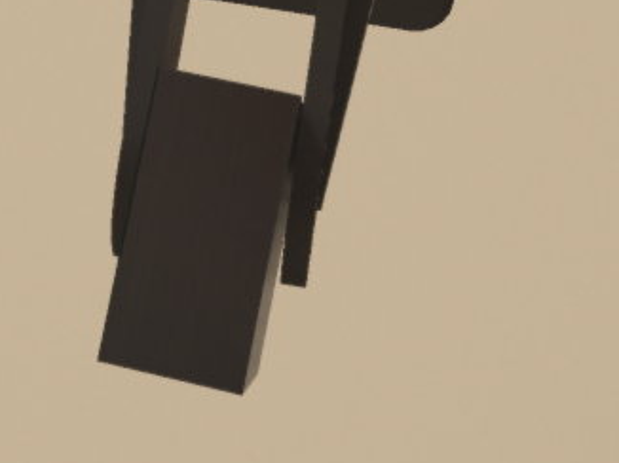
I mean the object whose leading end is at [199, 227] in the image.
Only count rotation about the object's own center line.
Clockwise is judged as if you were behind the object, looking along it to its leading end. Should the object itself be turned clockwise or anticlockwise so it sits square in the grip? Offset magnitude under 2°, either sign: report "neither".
Clockwise

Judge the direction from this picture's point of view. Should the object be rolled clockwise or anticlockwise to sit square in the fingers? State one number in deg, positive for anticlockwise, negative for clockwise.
3

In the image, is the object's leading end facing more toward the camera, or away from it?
Toward

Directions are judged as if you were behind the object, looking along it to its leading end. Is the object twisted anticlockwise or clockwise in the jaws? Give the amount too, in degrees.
Anticlockwise, 3°
